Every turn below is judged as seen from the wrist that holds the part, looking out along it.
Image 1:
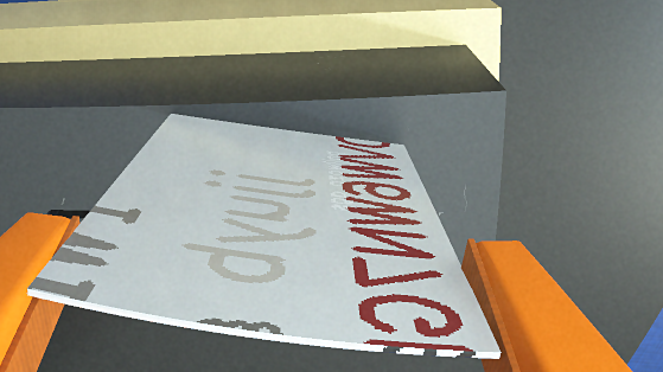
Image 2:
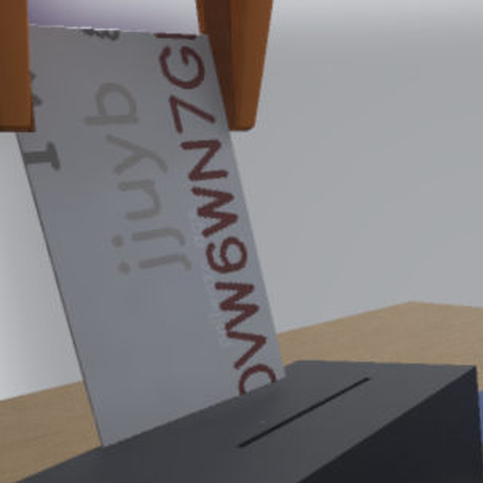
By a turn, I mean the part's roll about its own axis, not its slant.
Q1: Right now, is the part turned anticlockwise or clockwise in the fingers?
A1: clockwise
